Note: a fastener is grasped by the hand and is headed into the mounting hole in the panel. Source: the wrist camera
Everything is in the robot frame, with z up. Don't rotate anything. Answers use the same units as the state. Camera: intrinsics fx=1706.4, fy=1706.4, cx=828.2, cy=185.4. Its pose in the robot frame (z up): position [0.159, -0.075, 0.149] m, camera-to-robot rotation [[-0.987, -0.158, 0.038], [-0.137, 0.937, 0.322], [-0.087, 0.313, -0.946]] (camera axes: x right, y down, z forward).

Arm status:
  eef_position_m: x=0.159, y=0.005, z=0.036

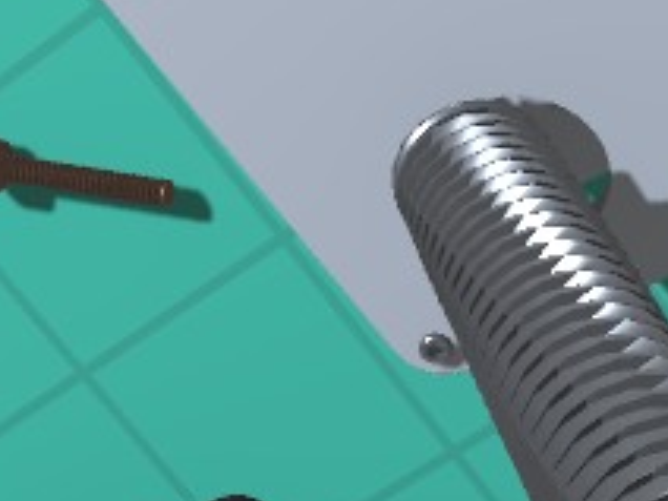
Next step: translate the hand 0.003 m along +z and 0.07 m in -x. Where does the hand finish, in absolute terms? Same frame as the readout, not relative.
x=0.089, y=0.005, z=0.039
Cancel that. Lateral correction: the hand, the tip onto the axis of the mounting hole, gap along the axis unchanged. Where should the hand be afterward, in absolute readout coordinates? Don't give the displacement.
x=0.153, y=0.007, z=0.035
